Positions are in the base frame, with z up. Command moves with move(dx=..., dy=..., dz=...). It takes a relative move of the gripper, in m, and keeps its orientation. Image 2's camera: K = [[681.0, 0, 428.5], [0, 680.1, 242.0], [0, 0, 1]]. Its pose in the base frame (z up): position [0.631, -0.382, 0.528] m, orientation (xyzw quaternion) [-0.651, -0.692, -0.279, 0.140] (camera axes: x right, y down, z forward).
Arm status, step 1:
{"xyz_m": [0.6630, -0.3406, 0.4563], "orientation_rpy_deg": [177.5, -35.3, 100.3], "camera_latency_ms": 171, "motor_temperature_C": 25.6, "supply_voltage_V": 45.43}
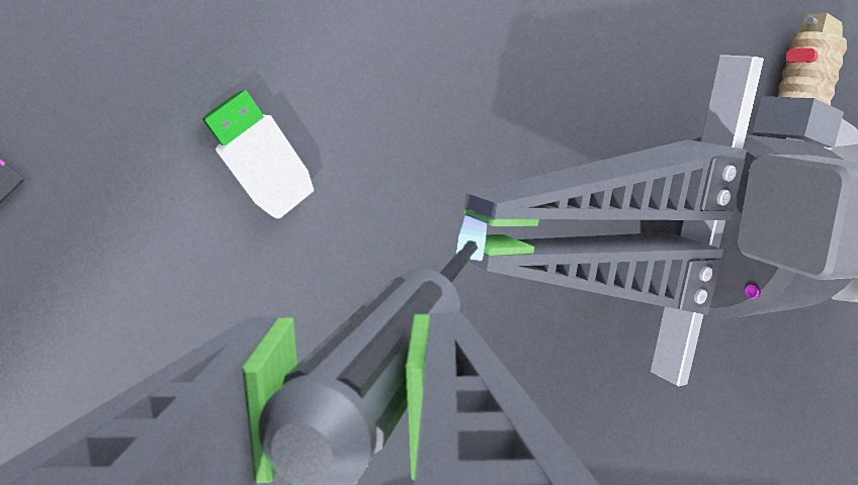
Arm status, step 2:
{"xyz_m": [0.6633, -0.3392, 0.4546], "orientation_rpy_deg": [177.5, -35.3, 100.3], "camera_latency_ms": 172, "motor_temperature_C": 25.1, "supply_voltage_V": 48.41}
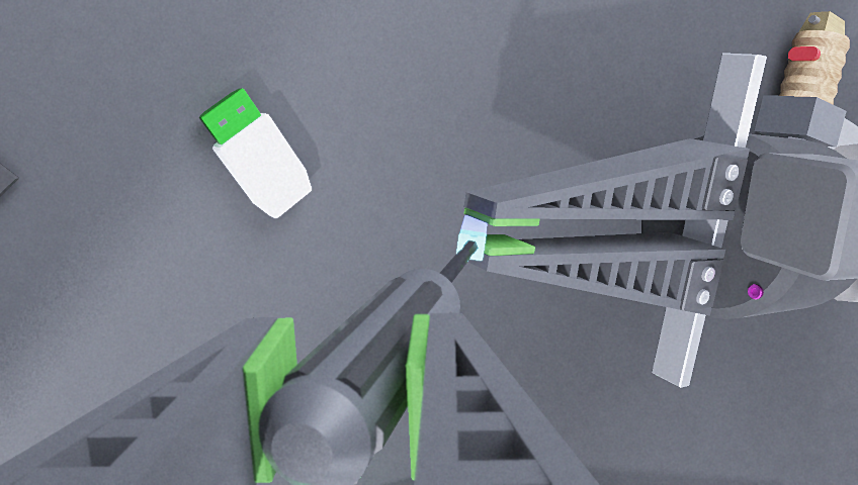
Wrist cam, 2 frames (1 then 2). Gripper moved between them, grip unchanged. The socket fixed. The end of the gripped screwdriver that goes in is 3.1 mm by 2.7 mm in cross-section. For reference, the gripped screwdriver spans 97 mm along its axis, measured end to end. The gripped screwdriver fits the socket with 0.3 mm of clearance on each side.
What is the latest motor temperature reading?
25.1 C
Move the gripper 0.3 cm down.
move(dx=0.0000, dy=0.0000, dz=-0.0030)
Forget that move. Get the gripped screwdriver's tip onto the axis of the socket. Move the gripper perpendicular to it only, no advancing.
move(dx=0.0012, dy=-0.0002, dz=-0.0002)
